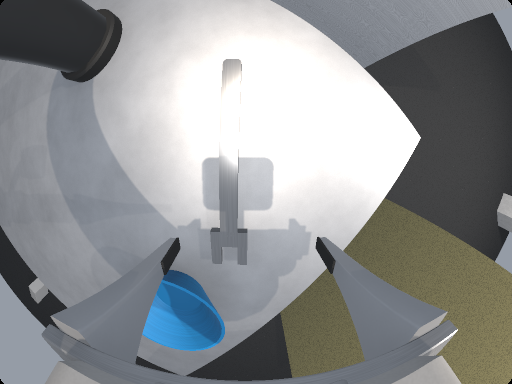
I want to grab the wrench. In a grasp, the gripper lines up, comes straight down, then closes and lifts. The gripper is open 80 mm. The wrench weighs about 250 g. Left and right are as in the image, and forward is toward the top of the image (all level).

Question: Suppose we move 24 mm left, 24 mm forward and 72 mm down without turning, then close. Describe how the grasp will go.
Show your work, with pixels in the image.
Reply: Open fingertips: (177, 179) and (266, 179)
Their height above the table: 4 mm
Way in: clear.
The fingers overlap it by 5 mm from their tips.
Width at the pads: 15 mm
Once gripped, the pads press on it head-on.
Weight: about 250 g
Center of mass: (228, 178), 1 mm horizontally from the middle of where it's gripped
The pads can hold that.
Answer: It's held firmly, and lifts cleanly.

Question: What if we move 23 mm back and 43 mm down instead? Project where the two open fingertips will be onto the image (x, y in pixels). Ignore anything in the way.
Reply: (199, 241) and (296, 241)

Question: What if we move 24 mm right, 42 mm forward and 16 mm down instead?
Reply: (220, 166) and (348, 168)
